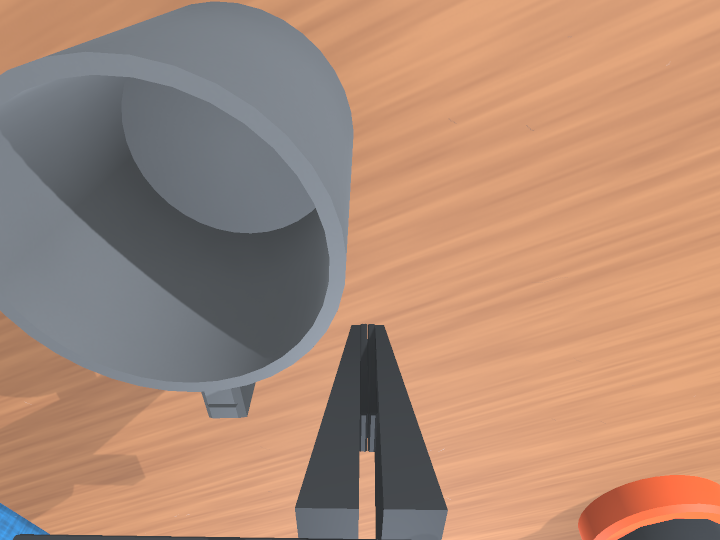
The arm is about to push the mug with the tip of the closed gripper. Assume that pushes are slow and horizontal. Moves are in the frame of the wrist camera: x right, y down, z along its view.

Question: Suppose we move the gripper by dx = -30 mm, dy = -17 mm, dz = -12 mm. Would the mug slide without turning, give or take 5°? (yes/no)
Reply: yes
